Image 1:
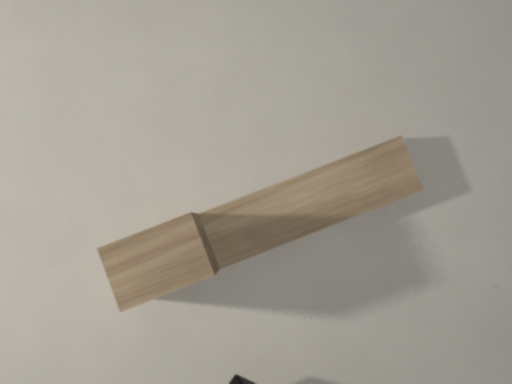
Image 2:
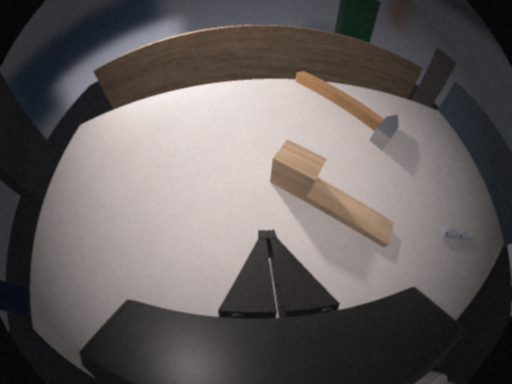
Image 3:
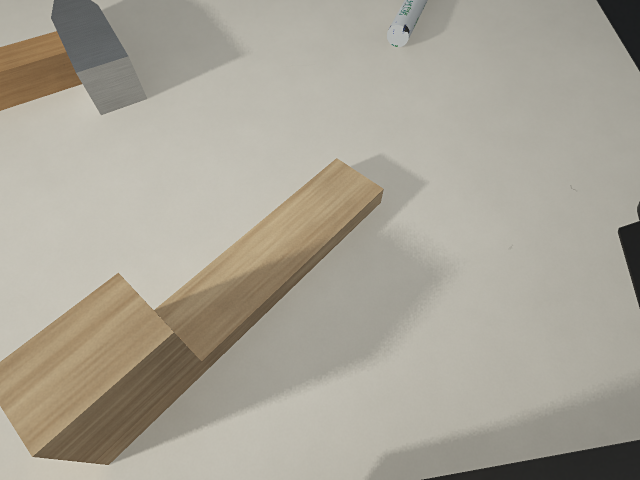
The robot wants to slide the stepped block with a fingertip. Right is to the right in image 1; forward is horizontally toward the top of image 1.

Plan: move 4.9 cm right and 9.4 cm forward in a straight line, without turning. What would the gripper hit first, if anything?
The stepped block
